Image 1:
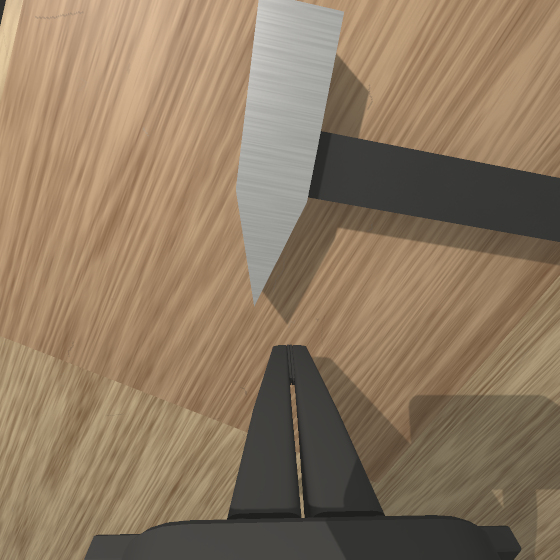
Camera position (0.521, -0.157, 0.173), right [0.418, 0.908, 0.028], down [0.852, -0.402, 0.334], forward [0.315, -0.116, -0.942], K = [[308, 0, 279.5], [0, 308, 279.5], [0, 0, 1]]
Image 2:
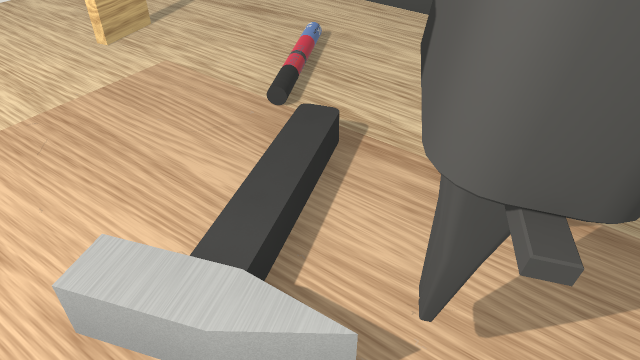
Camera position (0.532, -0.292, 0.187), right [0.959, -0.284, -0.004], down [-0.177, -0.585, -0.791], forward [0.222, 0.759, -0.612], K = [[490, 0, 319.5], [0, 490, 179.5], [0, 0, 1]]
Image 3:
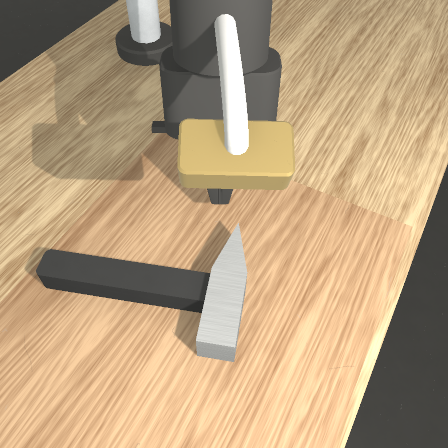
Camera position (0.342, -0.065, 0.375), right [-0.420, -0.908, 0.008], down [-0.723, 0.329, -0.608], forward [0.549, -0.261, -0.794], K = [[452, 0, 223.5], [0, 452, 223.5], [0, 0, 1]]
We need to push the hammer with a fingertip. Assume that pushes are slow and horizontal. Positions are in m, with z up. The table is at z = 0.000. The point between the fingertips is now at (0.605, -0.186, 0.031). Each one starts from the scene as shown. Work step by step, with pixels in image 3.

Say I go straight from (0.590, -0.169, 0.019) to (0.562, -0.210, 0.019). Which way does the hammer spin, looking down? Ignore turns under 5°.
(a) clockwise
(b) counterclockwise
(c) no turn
Center of mass: (217, 297)
Path: (210, 227) to (260, 234)
Looking along the push, its line passes 0.073 m left of the center of mass.
Pushing on the left turns it clockwise.
Answer: a

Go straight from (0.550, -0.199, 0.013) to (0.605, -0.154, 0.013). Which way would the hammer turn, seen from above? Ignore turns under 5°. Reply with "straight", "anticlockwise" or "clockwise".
Center of mass: (217, 297)
Path: (256, 251) to (190, 224)
Looking along the push, its line passes 0.062 m right of the center of mass.
Pushing on the right turns it counterclockwise.
Answer: anticlockwise
